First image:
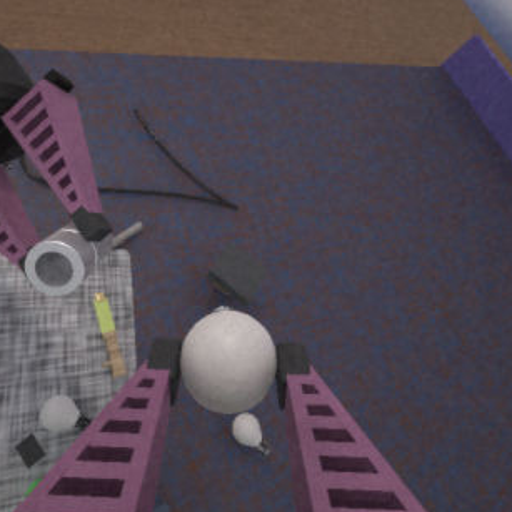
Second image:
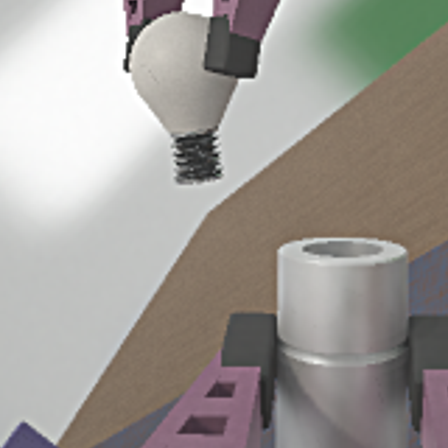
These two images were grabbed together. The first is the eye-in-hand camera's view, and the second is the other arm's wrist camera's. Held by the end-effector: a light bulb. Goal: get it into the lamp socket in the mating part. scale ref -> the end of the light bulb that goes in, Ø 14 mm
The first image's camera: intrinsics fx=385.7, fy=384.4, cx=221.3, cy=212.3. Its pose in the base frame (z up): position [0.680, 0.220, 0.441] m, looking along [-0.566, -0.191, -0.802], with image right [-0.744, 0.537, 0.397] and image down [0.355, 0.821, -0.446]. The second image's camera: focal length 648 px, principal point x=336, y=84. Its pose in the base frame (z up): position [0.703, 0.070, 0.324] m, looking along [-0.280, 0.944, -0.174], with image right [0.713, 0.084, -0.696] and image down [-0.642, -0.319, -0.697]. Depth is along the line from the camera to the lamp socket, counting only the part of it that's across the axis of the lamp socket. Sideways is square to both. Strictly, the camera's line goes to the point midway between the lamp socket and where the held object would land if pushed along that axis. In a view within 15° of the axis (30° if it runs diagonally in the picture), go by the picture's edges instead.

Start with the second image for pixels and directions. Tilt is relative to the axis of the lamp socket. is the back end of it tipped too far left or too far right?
left
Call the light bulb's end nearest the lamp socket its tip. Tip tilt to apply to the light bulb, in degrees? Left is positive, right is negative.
+8°
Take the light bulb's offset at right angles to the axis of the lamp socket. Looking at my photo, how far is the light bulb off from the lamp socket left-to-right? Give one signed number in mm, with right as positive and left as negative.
-31.8 mm
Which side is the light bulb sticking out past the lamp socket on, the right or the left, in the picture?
left
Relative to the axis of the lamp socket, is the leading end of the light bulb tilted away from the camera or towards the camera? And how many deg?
Away, 4°
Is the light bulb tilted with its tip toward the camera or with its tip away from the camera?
It's tilted 4° with its tip away from the camera.
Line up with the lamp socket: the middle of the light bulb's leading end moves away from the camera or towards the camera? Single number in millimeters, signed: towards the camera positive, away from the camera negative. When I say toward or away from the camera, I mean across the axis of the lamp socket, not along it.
62.8
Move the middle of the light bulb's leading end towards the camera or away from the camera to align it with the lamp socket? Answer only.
Towards
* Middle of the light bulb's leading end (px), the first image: x=224, y=322
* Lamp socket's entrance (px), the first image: x=53, y=269
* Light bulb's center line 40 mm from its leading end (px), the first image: x=229, y=373
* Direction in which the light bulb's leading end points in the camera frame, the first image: [-0.03, -0.08, 1.00]
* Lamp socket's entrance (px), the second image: x=343, y=248
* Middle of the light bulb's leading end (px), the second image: x=199, y=179
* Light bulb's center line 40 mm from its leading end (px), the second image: x=182, y=35
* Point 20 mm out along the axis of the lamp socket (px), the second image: x=344, y=140
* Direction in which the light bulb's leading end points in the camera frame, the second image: [0.11, 0.99, 0.03]
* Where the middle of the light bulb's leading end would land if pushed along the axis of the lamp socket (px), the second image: x=199, y=204
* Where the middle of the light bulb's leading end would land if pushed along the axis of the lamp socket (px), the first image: x=224, y=314
